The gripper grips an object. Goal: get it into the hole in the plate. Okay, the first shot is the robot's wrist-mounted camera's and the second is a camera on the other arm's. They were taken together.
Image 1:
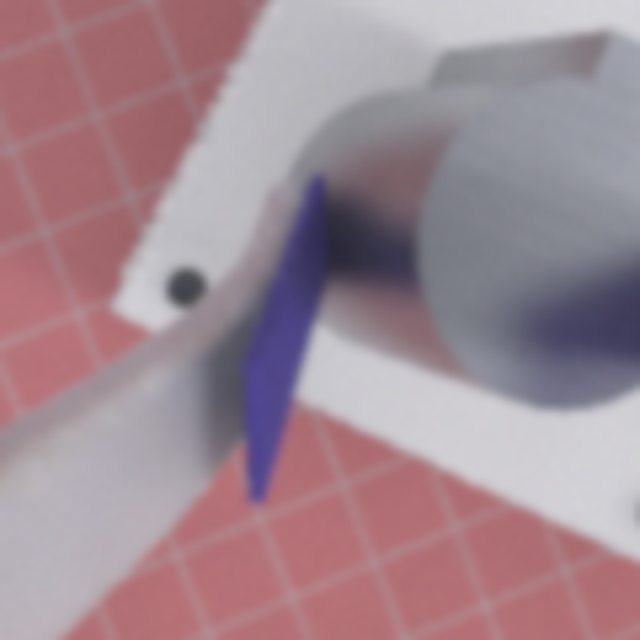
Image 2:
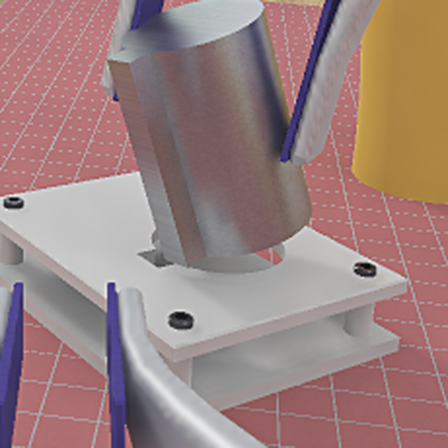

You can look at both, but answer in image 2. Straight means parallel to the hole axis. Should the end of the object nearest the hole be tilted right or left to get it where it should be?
left
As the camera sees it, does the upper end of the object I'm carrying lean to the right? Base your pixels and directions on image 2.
No
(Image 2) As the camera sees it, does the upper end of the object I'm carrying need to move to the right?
Yes
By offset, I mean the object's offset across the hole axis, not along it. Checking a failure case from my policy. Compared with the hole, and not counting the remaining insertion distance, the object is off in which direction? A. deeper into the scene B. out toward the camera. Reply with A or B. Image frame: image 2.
B
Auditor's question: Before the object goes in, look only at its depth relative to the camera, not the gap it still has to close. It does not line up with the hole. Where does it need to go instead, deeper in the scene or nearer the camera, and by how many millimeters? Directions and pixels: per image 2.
Deeper in the scene, 5.3 mm
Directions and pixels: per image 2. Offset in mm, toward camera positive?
5.3 mm
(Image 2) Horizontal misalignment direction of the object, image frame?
right
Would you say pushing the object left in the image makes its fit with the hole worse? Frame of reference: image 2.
No
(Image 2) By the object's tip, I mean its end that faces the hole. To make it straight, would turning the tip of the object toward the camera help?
Yes
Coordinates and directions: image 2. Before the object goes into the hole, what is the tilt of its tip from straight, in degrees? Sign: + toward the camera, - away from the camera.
-6°
